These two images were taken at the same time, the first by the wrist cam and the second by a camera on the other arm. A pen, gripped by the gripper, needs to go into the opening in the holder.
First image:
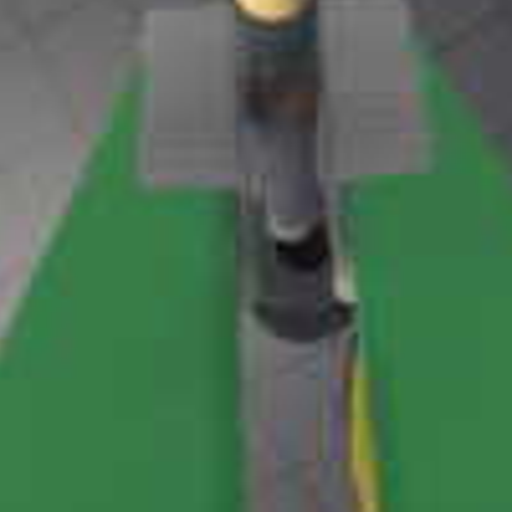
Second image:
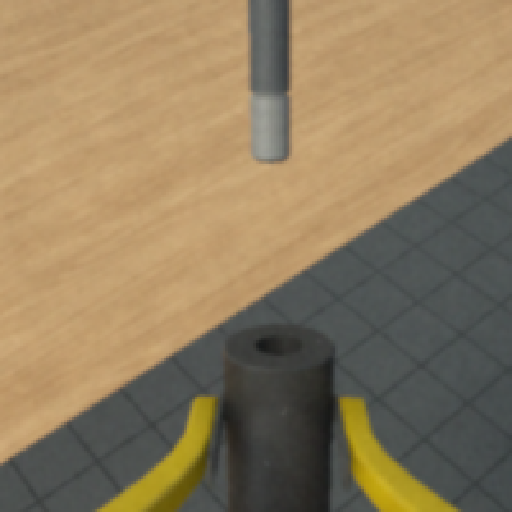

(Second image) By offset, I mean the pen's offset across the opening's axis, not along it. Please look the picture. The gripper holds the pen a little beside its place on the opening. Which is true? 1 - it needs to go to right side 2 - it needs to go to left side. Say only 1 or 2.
1
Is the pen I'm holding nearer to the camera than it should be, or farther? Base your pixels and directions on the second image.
It's nearer than it should be.
